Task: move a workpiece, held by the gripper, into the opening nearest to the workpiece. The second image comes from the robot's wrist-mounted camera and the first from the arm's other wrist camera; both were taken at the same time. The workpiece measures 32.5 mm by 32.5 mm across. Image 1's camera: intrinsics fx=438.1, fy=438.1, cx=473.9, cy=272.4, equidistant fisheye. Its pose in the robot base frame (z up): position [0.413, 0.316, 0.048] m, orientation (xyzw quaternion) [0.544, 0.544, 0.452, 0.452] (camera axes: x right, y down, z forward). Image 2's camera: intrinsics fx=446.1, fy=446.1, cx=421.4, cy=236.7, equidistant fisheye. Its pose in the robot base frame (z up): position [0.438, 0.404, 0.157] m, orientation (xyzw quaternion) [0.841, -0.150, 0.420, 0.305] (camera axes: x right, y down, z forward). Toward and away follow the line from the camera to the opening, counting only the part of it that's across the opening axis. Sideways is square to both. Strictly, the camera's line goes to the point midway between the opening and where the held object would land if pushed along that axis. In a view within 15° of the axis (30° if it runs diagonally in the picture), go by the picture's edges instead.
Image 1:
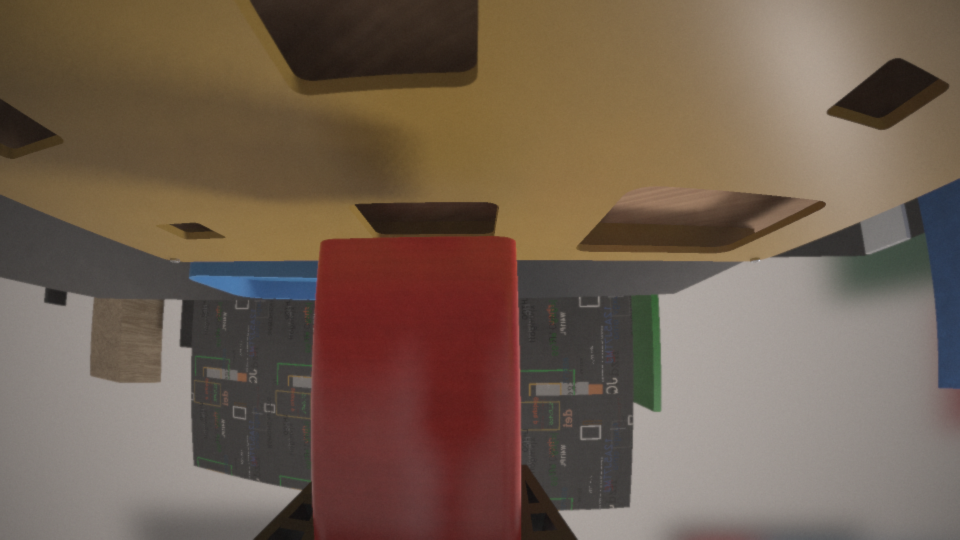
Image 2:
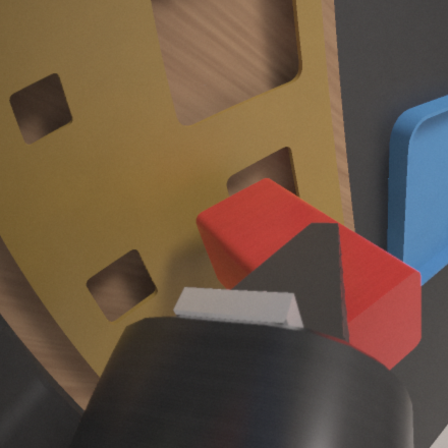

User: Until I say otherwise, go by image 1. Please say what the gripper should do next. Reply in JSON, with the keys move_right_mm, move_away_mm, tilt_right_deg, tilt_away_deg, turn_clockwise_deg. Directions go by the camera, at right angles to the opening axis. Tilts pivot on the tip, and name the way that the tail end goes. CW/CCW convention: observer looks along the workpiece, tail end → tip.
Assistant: {"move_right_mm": 0.7, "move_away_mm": 21.6, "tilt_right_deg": 0, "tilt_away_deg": 4, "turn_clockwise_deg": 0}
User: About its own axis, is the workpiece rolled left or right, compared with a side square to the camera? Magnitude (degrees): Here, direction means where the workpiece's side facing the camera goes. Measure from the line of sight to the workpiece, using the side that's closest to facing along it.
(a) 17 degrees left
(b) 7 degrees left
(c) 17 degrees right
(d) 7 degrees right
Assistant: b
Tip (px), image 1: [424, 265]
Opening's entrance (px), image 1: [428, 224]
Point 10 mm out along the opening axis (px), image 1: [427, 264]
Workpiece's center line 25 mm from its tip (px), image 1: [422, 398]
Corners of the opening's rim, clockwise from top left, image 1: [345, 204], [499, 202], [493, 241], [377, 242]
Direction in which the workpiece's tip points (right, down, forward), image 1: [-0.01, -0.97, 0.26]
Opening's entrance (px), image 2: [266, 195]
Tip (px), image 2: [243, 231]
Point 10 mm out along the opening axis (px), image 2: [280, 203]
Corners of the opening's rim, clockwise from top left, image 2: [224, 179], [290, 143], [302, 208], [244, 246]
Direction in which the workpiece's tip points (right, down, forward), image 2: [-0.75, -0.42, 0.51]
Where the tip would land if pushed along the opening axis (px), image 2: [223, 217]
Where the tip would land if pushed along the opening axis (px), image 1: [426, 193]
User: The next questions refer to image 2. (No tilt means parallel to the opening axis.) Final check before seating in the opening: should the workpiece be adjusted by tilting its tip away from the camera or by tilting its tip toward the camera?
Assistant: It should be adjusted by tilting its tip 3° toward the camera.
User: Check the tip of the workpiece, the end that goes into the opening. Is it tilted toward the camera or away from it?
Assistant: Away from it
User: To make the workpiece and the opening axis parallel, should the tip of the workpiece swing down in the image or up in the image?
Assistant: Down
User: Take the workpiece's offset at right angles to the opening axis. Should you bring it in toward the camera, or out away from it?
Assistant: Out away from it
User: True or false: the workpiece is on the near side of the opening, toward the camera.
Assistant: True
